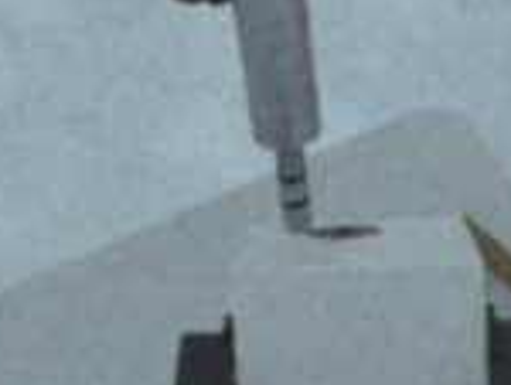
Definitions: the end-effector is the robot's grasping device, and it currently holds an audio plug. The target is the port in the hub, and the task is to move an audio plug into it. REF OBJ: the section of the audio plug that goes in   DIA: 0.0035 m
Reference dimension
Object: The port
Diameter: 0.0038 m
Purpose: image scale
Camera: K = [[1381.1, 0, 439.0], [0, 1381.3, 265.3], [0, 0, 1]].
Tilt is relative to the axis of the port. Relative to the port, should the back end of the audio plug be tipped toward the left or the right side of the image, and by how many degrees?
Toward the right side, 3 degrees

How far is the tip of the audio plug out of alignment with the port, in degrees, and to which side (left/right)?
3 degrees, right

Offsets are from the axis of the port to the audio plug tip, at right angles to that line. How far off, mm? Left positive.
5.4 mm

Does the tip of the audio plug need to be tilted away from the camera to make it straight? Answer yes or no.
no

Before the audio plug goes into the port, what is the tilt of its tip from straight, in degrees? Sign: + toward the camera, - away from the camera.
-25°

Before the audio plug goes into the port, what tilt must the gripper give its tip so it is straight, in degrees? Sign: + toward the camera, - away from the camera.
+25°
